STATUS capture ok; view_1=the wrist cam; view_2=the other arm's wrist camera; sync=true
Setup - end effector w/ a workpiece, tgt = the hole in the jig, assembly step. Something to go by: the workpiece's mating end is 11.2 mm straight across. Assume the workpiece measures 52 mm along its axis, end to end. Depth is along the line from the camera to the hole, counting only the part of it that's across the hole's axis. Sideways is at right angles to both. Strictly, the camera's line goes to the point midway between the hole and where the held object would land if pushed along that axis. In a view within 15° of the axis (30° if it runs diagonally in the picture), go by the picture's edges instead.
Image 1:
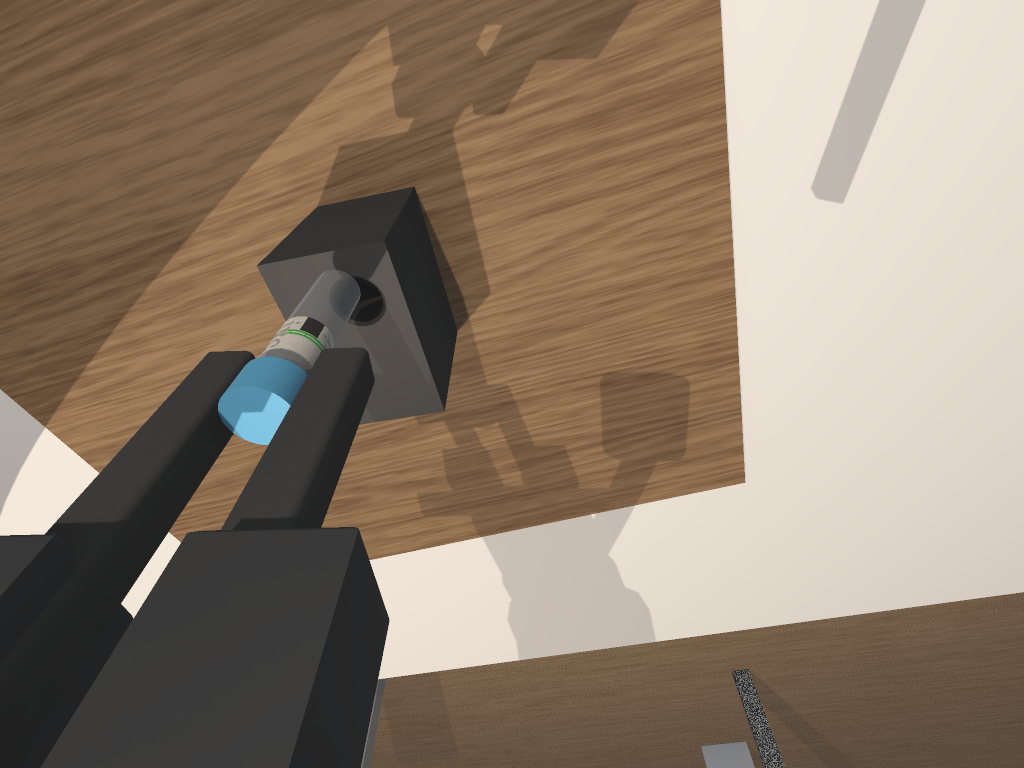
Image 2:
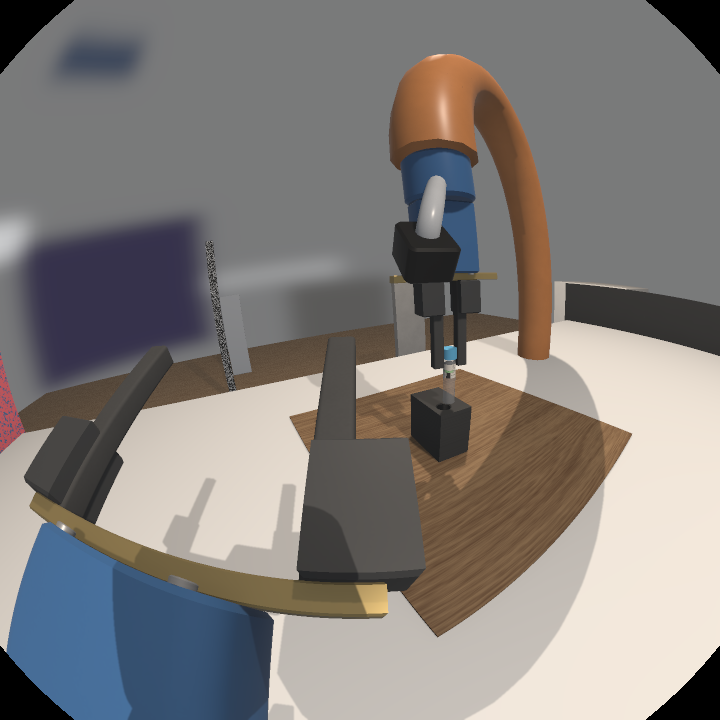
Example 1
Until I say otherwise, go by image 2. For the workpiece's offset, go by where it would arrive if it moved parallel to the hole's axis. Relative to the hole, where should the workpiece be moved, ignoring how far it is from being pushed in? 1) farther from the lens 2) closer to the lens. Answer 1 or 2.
1
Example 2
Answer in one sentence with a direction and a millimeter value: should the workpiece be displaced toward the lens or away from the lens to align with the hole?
It should be displaced 7 mm away from the lens.
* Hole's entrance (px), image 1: (358, 301)
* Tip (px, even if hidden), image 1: (339, 288)
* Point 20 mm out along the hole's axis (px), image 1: (338, 338)
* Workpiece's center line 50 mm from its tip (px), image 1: (262, 411)
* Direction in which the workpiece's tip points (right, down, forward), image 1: [-0.01, -0.59, 0.80]
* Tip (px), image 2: (448, 401)
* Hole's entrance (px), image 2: (443, 406)
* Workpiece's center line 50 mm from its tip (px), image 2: (449, 349)
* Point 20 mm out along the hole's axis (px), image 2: (444, 387)
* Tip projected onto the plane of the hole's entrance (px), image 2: (448, 409)
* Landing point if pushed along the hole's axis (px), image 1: (347, 275)
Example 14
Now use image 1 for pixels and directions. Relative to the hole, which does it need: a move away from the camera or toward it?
away
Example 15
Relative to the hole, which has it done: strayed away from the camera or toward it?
toward
